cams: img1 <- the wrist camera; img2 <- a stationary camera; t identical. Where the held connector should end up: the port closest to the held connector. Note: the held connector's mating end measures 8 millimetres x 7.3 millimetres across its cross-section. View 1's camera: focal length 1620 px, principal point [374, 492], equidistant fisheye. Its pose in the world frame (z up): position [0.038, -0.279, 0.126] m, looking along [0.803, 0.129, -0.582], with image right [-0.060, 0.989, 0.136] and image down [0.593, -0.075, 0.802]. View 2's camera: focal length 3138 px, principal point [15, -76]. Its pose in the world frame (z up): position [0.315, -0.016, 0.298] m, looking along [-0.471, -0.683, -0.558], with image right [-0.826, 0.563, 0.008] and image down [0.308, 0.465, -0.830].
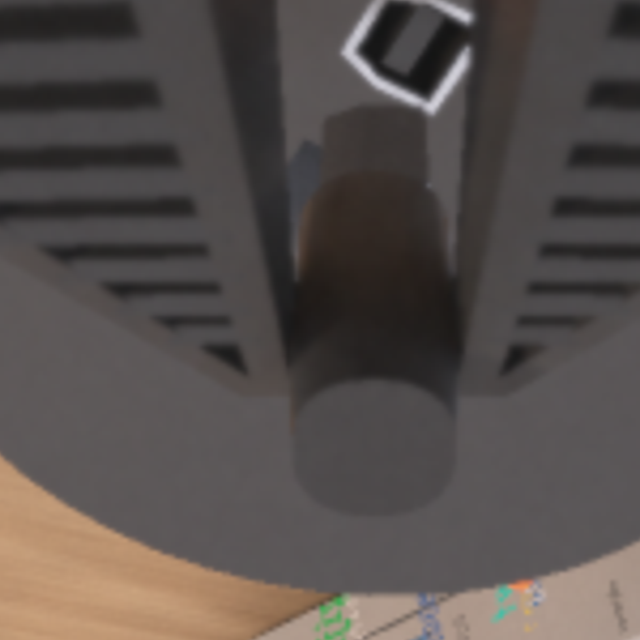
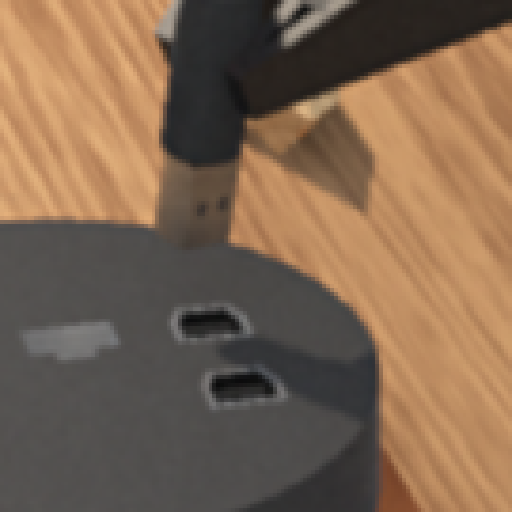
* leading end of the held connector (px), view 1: [374, 150]
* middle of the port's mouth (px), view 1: [412, 45]
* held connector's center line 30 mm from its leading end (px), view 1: [374, 397]
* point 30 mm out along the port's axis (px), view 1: [380, 288]
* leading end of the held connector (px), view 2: [188, 235]
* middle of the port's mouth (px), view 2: [208, 322]
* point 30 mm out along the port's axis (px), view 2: [205, 111]
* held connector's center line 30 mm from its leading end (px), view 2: [218, 20]
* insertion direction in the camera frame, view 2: [0.04, 0.94, 0.34]
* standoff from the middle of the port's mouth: 12.4 mm
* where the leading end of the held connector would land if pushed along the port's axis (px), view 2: [189, 321]
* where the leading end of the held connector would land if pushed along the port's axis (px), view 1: [387, 61]
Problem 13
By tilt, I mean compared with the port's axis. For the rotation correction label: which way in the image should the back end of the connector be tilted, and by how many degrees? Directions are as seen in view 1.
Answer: Left, 4°
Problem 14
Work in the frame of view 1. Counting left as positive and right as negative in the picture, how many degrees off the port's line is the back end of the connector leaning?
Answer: -4°
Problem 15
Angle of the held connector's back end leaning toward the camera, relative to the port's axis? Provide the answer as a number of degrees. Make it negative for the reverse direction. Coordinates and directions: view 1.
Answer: 7
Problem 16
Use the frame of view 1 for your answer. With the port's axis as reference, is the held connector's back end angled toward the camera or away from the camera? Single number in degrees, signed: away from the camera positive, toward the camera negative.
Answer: -7
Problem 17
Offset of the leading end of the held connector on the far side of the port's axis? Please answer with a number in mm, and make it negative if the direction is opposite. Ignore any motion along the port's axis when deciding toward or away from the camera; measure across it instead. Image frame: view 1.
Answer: 1.8
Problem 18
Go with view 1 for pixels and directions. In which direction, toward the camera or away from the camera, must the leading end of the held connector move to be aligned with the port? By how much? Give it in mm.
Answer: toward, 1.8 mm
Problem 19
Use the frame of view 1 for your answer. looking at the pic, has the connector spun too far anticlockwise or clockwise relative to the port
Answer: anticlockwise
